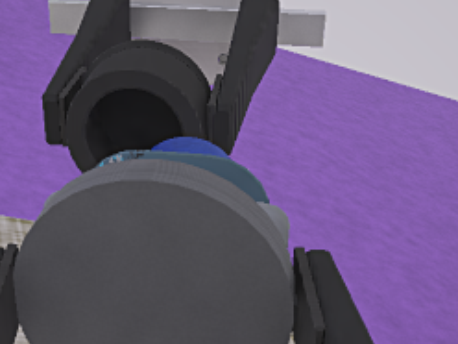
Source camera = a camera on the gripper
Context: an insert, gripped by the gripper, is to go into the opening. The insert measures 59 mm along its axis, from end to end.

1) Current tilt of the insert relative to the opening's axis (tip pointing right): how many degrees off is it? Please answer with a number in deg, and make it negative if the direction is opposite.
1
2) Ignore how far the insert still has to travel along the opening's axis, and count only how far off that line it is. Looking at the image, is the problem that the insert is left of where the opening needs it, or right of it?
It's right of it.
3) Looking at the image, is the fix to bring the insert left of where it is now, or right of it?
The fix is to bring it left.
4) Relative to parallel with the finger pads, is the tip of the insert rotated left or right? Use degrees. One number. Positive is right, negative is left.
8
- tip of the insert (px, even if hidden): [189, 185]
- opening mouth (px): [133, 138]
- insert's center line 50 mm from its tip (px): [157, 286]
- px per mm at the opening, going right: 3.4
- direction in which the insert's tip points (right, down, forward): [0.14, -0.53, 0.83]
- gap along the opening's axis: 26.5 mm
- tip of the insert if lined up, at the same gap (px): [115, 175]
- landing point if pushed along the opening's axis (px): [199, 146]
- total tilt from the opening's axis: 1°
